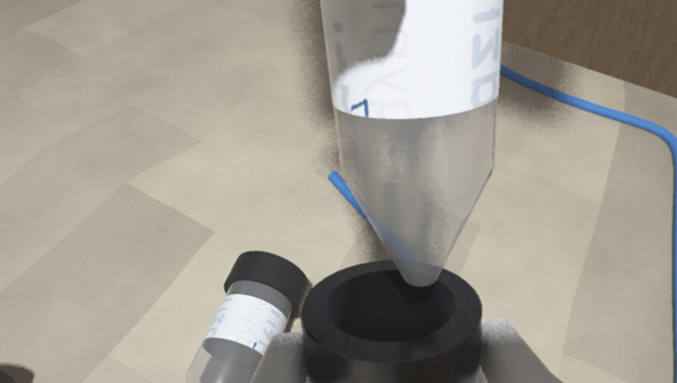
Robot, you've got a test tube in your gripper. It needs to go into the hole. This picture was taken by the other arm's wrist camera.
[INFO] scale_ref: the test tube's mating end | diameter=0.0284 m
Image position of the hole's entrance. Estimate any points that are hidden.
(390, 301)
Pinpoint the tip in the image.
(420, 276)
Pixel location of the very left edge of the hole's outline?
(326, 302)
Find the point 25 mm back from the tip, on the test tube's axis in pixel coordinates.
(416, 167)
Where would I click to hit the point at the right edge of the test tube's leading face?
(437, 275)
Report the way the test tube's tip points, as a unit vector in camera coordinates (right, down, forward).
[0.08, 0.87, 0.49]
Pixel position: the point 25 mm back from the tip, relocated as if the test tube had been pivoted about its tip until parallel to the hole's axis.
(419, 163)
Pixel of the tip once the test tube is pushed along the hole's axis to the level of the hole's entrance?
(420, 308)
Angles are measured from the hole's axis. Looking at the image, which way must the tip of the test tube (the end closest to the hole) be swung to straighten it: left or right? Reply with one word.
left
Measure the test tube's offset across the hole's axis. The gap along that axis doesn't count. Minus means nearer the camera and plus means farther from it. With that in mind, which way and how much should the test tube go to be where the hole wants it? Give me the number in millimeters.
+3.0 mm
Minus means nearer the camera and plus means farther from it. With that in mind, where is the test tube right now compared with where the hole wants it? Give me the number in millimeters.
-3.0 mm
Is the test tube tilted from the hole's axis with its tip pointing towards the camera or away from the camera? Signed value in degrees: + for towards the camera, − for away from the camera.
-5.7
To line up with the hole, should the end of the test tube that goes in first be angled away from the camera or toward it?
toward
